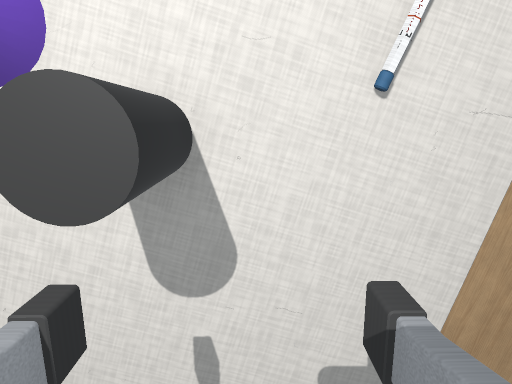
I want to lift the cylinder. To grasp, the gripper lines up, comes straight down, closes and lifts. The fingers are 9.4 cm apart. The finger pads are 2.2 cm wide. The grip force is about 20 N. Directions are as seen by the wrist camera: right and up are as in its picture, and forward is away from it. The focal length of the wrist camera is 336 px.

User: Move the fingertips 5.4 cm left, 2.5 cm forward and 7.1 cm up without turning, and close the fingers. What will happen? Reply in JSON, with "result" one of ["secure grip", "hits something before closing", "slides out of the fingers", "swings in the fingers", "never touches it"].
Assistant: {"result": "secure grip"}

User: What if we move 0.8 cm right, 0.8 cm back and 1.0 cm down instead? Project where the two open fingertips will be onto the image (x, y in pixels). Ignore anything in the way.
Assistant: (95, 358) and (396, 354)

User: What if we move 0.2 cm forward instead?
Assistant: (87, 315) and (362, 312)

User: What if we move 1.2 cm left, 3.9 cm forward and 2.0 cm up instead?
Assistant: (101, 240) and (310, 238)

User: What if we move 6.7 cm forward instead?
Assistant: (148, 270) and (323, 268)
